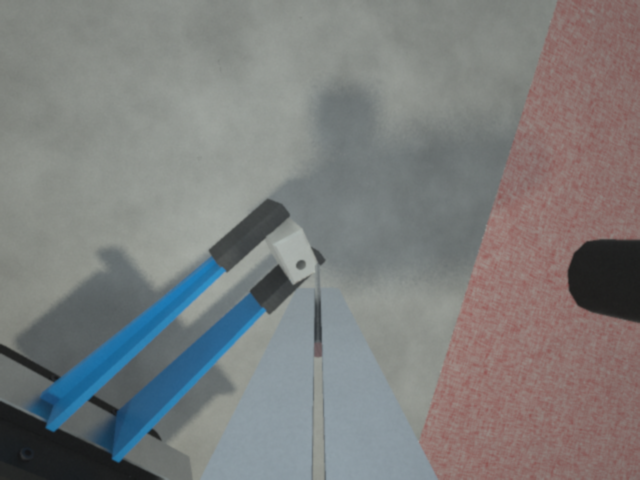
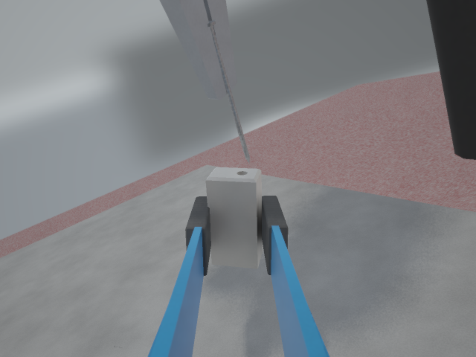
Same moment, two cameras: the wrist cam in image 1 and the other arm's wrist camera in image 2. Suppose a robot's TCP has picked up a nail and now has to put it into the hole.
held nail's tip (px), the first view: (317,263)
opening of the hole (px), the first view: (301,265)
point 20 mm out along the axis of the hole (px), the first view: (316,283)
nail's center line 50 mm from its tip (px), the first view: (317,324)
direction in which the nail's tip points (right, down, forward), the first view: [-0.01, -0.30, 0.96]
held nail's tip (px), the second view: (249,162)
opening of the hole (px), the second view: (242,173)
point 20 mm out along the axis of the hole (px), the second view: (240,128)
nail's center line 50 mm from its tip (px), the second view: (218,55)
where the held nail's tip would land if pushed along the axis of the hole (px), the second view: (249,168)
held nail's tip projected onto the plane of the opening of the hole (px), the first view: (315,261)
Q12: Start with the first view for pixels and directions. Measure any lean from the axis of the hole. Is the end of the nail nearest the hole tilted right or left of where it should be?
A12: right
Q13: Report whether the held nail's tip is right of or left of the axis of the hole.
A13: right
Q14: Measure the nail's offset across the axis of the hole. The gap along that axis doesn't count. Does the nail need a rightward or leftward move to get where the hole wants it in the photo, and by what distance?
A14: Leftward, 7 mm
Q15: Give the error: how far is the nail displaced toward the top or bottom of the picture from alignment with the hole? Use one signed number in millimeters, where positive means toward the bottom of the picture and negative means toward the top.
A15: -1 mm
